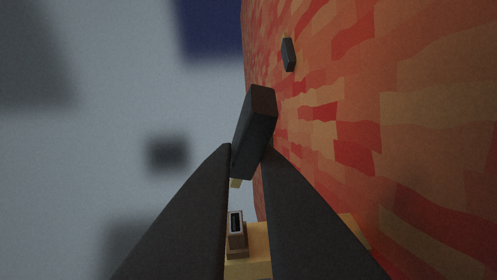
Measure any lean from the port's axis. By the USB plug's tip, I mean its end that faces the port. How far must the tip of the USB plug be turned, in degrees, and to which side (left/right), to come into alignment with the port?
15 degrees, right
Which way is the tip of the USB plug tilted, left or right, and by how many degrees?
Left, 15 degrees
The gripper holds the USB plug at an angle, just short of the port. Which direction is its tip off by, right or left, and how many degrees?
Left, 15 degrees
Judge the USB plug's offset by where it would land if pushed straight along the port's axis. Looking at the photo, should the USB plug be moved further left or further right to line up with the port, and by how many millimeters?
Further left, 2.1 mm
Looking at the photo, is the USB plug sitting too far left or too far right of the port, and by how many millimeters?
Too far right, 2.1 mm
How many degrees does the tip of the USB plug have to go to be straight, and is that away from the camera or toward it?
16°, toward the camera
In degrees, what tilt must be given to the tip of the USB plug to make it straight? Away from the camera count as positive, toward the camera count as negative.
-16°
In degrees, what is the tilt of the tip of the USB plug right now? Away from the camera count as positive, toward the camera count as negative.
+16°
